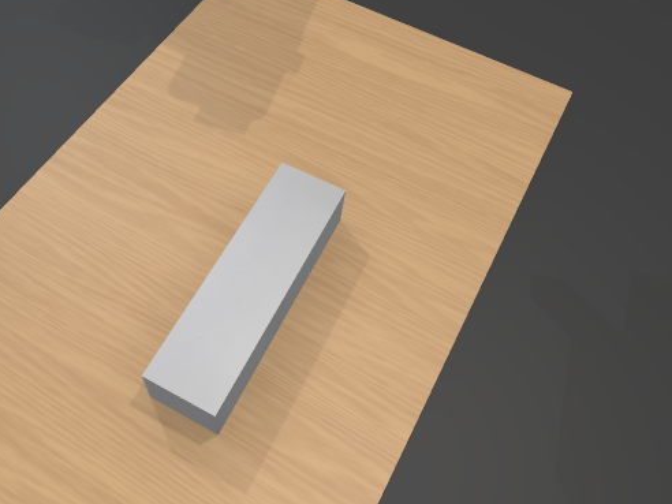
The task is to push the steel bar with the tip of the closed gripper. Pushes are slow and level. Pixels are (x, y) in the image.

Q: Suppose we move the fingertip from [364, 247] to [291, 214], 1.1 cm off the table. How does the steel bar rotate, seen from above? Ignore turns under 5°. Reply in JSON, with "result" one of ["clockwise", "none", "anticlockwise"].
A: {"result": "anticlockwise"}
